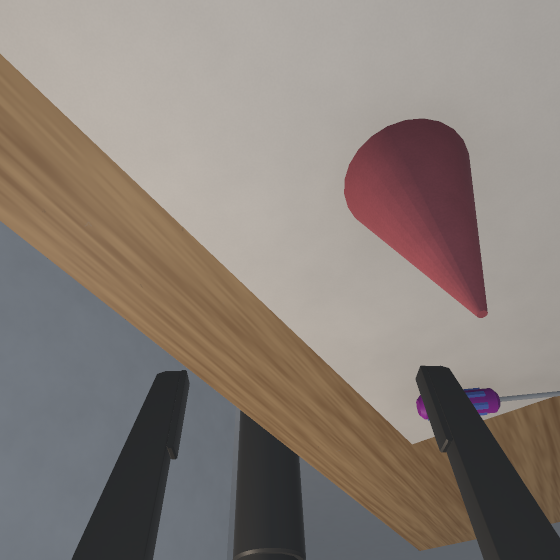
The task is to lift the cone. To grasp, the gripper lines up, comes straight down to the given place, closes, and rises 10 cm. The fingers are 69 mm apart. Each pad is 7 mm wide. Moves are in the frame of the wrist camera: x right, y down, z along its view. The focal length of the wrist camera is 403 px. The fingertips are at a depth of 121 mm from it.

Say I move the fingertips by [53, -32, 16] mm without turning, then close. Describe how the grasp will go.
It's held firmly, and lifts cleanly.

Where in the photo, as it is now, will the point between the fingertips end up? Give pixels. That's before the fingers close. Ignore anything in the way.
[455, 268]

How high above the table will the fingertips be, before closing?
65 mm

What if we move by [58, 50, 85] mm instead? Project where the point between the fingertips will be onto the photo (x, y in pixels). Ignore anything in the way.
[407, 432]

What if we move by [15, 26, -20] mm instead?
[368, 494]

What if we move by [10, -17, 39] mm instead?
[323, 308]

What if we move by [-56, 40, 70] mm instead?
[177, 423]

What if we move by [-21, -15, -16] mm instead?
[228, 332]

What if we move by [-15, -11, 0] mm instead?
[254, 338]

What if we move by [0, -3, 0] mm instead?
[303, 363]

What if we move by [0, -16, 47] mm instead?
[297, 309]
